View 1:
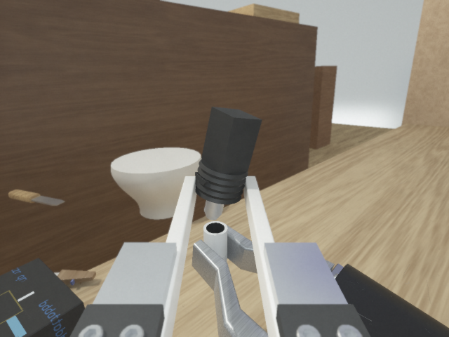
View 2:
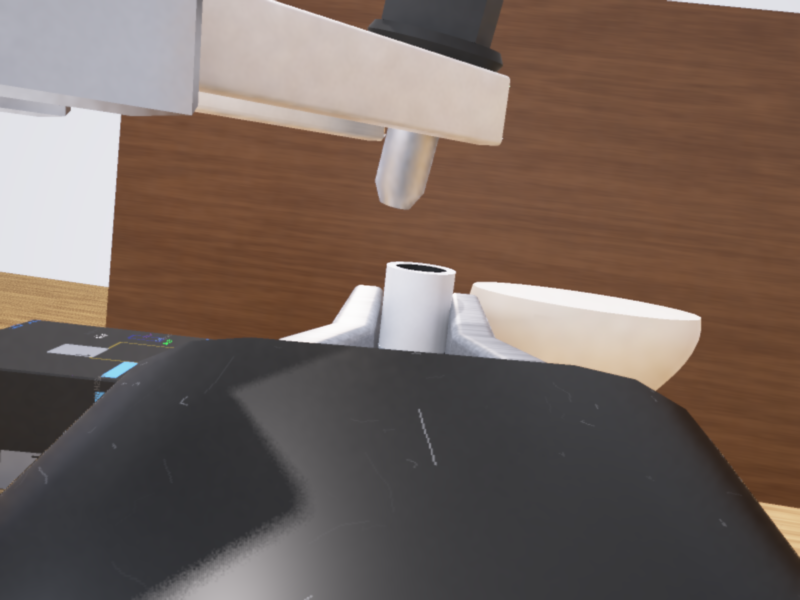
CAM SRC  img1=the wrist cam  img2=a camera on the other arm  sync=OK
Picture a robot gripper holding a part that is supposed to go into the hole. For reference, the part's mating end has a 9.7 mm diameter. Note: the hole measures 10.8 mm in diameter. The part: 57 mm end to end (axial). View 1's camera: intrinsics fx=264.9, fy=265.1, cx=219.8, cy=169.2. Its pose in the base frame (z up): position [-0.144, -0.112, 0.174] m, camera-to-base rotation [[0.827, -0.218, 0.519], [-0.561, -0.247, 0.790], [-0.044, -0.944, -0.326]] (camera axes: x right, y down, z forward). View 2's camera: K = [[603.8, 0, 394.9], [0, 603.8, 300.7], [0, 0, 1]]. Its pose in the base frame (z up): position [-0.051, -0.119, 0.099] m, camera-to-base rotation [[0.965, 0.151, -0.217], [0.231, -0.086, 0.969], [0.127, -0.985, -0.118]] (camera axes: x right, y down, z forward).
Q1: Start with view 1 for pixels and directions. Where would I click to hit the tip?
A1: (211, 216)
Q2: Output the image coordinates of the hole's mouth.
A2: (215, 227)
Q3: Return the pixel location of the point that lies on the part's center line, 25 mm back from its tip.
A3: (221, 175)
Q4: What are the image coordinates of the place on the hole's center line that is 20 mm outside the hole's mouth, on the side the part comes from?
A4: (215, 197)
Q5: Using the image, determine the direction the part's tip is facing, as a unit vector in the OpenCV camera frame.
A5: [-0.21, 0.90, 0.38]
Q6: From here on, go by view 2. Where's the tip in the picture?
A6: (394, 204)
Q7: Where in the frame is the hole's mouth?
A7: (421, 268)
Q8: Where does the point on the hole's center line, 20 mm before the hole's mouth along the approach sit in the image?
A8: (433, 168)
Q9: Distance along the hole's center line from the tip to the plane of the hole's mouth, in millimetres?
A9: 12.3 mm
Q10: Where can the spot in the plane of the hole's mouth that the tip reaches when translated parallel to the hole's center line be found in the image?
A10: (388, 266)
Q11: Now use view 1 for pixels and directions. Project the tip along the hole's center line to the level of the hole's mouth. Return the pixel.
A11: (212, 235)
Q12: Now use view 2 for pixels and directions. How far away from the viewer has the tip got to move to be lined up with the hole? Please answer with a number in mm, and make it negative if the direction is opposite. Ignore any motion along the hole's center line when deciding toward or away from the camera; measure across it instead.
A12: +3.9
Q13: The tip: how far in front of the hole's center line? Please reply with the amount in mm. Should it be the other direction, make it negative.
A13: +3.9
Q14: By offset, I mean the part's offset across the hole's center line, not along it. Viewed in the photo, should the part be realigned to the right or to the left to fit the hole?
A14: Right
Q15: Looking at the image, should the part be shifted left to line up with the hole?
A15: No
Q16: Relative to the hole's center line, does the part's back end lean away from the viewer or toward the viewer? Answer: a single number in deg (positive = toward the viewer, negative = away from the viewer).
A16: +9
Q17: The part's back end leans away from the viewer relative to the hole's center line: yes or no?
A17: No
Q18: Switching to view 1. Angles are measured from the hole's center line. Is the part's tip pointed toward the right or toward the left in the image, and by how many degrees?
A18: Toward the left, 12°
